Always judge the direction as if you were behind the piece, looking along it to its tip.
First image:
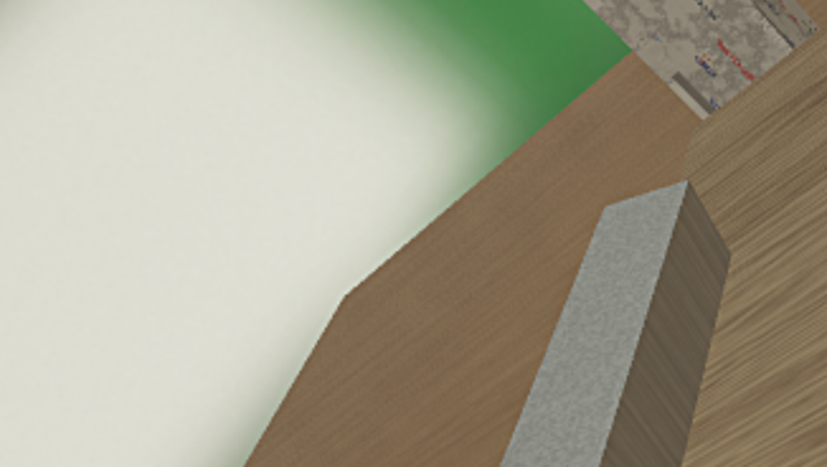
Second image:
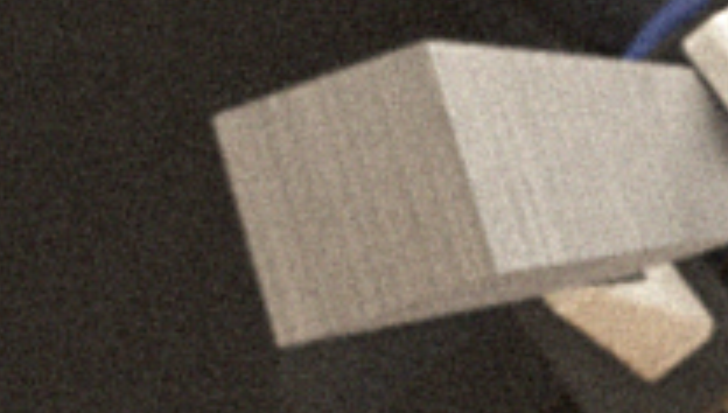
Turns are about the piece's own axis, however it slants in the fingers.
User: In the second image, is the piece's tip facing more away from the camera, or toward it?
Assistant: toward

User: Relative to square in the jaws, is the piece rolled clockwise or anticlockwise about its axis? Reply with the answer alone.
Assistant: anticlockwise
